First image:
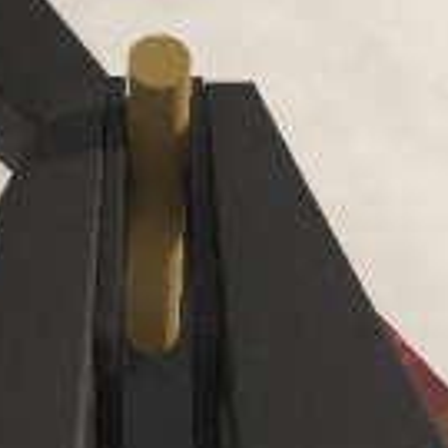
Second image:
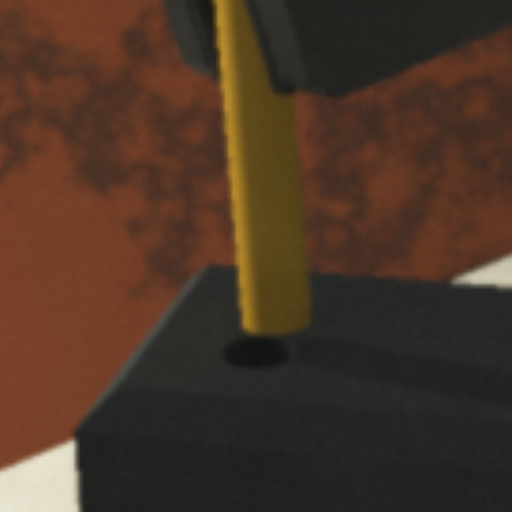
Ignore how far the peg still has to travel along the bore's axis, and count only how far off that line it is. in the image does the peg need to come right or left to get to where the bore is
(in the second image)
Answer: left
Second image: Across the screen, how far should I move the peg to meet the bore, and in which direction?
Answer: 1.1 mm to the left
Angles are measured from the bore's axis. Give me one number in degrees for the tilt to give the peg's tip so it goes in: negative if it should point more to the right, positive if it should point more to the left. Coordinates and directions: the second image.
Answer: +4°
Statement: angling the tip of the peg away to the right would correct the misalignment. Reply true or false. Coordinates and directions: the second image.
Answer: false
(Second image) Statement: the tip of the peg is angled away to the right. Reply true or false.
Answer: true
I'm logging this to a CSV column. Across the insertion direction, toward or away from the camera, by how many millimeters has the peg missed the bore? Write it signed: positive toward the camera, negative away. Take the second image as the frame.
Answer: -1.1
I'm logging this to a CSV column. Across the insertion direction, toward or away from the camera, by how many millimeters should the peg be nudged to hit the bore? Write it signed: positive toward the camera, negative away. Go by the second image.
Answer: 1.1
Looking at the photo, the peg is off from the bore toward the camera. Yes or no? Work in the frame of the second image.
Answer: No
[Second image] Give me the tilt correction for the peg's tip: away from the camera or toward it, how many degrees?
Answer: Away from the camera, 4°
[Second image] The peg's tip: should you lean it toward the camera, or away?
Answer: away
